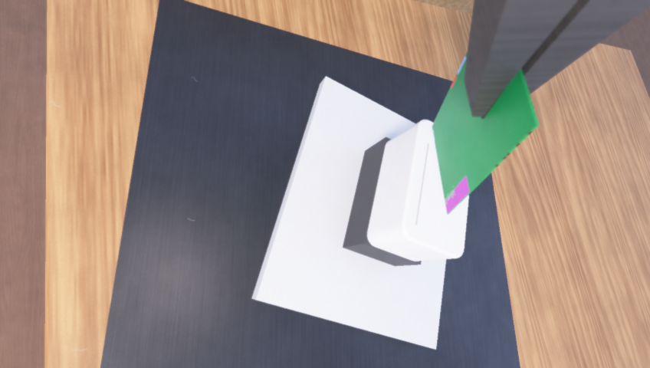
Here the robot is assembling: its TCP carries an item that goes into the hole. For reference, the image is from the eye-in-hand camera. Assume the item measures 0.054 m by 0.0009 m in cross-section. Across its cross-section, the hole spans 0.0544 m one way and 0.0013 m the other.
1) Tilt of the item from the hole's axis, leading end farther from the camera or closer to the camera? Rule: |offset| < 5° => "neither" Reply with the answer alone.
farther
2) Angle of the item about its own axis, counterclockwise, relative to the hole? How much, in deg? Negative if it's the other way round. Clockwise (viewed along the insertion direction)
+16
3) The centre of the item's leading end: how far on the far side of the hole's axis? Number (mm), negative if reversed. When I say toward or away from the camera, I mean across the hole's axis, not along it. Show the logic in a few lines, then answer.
Leading end at [439, 168], hole at [423, 181]
Gap along the axis ≈ 15.6 mm
Pushed straight in, it lands at [420, 175]
Its miss has a component of 0.0 px closer to the camera
Scale that way ≈ 1.26 px/mm
Offset = 0.0 / 1.26 = 0.0 mm
Answer: 0.0
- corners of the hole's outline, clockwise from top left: [428, 143], [429, 144], [417, 223], [416, 222]
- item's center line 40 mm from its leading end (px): [464, 129]
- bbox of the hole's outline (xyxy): [416, 143, 429, 223]
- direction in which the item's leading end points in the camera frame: [0.04, 0.39, 0.92]
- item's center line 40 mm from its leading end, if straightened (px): [502, 142]
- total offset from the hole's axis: 3.5 mm
